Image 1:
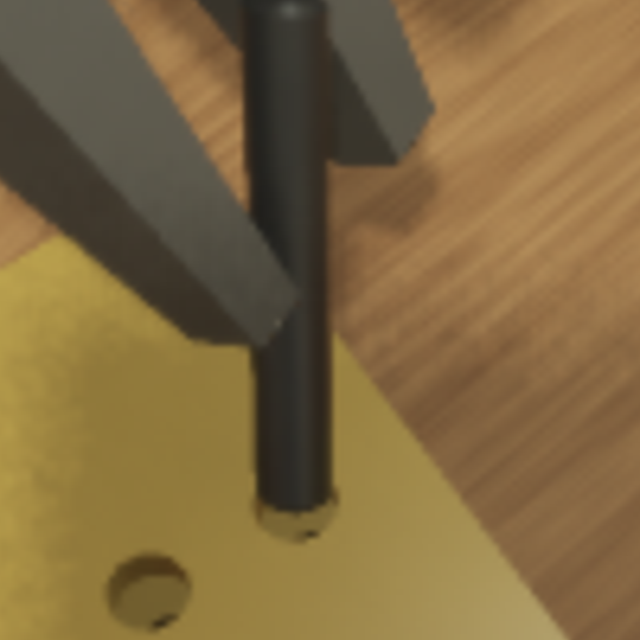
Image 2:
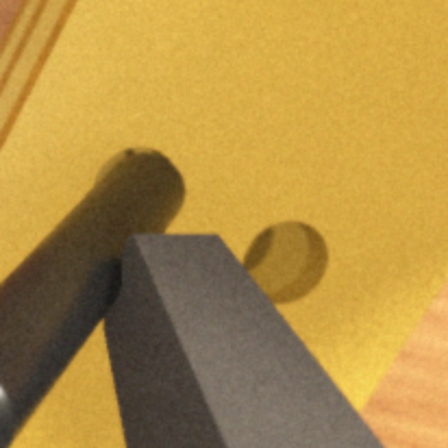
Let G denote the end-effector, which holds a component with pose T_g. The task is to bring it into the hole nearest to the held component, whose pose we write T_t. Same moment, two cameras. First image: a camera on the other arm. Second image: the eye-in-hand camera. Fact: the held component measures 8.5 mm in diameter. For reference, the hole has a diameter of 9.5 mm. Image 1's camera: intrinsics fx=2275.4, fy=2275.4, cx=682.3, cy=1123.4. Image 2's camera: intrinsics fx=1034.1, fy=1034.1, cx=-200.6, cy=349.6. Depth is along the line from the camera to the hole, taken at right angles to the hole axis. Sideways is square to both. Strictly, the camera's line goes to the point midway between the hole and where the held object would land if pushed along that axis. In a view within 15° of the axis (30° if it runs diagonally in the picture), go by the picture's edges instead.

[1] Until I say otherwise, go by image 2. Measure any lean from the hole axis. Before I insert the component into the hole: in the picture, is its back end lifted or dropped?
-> Dropped

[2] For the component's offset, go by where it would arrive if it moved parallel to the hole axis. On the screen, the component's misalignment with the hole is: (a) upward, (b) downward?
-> (a) upward

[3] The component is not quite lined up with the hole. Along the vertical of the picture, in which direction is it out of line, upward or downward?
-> Upward

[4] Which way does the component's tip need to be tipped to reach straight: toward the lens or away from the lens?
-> Toward the lens, by 25°.

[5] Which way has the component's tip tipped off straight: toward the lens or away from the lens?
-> Away from the lens, by 25°.
